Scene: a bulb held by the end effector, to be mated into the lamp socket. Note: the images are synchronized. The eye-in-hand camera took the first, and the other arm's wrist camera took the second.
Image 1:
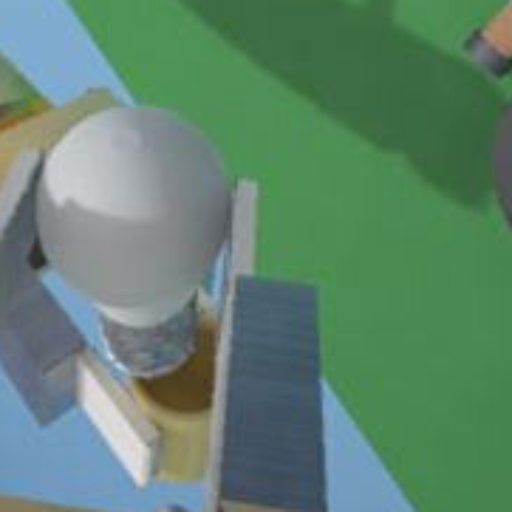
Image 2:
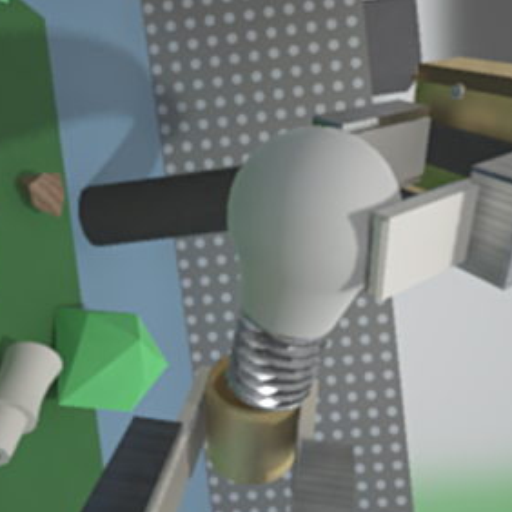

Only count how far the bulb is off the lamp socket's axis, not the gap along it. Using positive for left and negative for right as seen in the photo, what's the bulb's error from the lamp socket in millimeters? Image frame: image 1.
+10.0 mm
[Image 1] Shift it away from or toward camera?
Toward
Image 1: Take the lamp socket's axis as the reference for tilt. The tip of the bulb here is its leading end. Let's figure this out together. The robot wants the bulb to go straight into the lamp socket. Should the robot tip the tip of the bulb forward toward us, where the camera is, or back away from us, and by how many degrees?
Forward toward us, 7.2 degrees.
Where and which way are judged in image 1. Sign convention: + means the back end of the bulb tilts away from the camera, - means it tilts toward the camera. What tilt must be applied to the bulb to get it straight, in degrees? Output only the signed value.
+7.2
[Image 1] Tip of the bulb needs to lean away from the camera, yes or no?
No
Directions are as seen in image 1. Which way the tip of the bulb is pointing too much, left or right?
It points too much to the right.
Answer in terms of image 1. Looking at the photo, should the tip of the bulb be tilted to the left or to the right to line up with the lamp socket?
To the left.
